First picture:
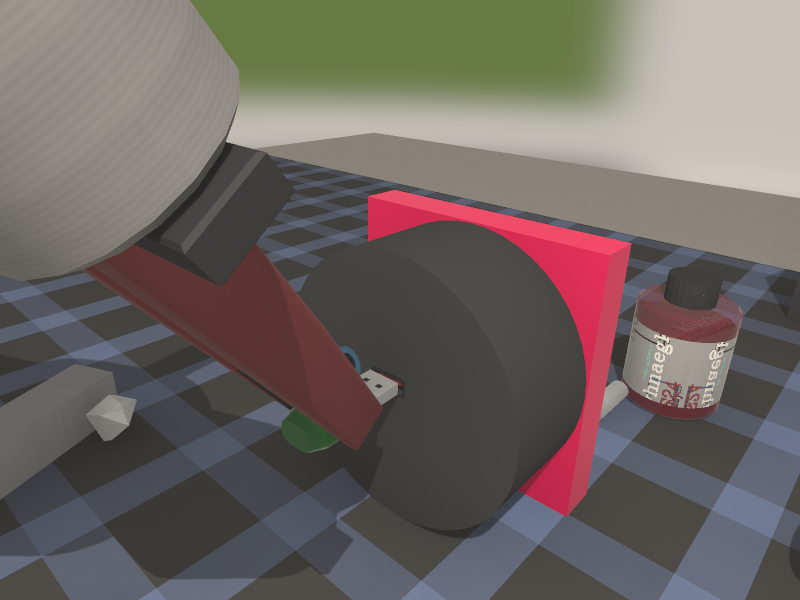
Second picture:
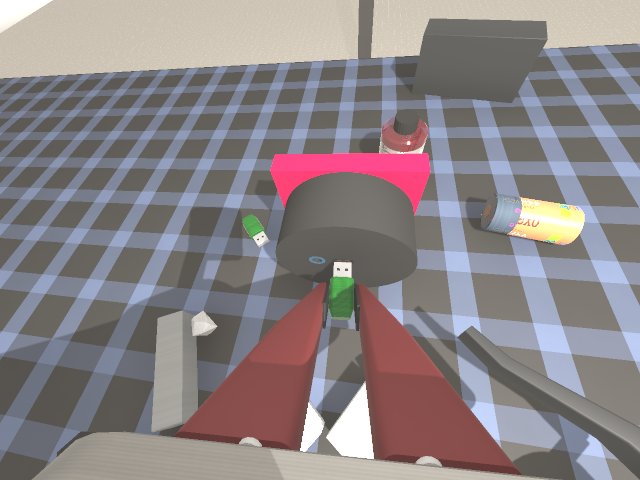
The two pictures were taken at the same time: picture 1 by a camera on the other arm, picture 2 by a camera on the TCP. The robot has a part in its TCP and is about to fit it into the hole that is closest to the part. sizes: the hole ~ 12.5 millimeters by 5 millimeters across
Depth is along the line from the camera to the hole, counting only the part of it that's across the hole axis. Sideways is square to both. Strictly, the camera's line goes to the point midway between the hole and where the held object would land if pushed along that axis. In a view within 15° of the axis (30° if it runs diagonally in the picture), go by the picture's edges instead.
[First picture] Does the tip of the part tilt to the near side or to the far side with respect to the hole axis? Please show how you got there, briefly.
Tip at (384, 381)
30 mm back along its center line: (315, 423)
If it were straight, that would be at (312, 422)
The difference has a component of 1.9 px to the near side
At about 1.82 px/mm, that's 1.9 / 1.82 = 1.0 mm
Its rear end leans asin(1.0 / 30) = 2° that way, so its tip points to the far side
So: far side

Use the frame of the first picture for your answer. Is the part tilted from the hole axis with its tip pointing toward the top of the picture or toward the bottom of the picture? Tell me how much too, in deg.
2° up

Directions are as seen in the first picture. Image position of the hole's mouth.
(388, 382)

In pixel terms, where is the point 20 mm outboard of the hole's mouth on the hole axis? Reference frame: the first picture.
(342, 408)

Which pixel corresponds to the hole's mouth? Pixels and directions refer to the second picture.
(343, 261)

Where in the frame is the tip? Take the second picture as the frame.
(342, 263)

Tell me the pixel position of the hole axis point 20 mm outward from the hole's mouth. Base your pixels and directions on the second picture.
(341, 289)

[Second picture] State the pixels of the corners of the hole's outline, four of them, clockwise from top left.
(334, 259), (352, 260), (352, 263), (334, 262)

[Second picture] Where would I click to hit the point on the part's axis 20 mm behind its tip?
(341, 291)

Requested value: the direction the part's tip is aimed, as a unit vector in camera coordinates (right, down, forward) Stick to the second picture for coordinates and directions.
[0.07, -0.87, 0.49]

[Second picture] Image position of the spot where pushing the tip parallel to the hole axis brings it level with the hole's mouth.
(342, 261)

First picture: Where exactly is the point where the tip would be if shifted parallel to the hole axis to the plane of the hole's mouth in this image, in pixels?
(387, 379)

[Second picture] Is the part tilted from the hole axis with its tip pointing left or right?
left

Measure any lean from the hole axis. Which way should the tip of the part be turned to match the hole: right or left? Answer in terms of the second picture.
Right
